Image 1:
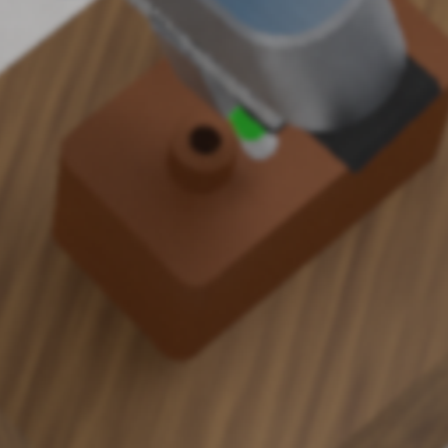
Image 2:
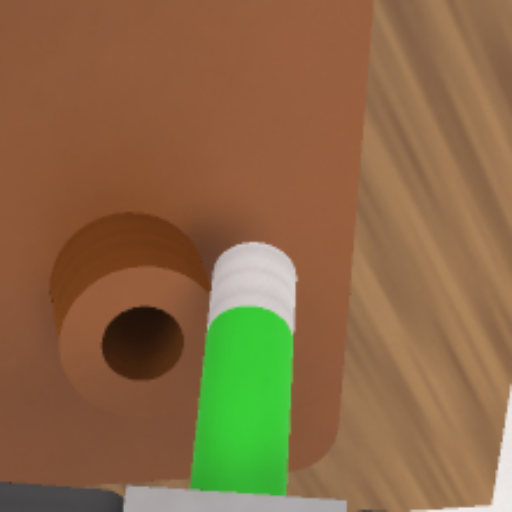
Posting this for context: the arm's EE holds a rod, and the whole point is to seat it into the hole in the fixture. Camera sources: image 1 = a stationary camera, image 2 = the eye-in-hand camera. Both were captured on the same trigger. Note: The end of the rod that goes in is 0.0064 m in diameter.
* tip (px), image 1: [260, 143]
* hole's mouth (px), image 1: [205, 139]
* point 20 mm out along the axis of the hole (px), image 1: [213, 93]
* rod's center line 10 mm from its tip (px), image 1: [249, 120]
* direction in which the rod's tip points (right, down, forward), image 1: [0.32, 0.41, 0.86]
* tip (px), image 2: [254, 277]
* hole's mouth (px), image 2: [142, 344]
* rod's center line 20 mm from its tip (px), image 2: [240, 458]
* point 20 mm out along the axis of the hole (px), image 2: [176, 477]
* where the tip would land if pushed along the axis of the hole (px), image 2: [248, 263]
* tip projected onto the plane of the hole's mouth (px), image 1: [259, 149]
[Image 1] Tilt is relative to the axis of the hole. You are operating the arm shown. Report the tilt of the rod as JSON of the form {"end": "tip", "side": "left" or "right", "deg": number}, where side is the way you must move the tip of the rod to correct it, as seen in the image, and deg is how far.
{"end": "tip", "side": "left", "deg": 17}
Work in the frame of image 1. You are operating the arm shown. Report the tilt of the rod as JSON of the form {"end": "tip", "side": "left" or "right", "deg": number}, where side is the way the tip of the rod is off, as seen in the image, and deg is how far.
{"end": "tip", "side": "right", "deg": 17}
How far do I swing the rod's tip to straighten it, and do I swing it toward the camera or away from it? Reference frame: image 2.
9°, away from the camera
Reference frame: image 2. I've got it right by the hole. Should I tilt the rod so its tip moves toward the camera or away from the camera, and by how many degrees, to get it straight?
Tip away from the camera, 9°
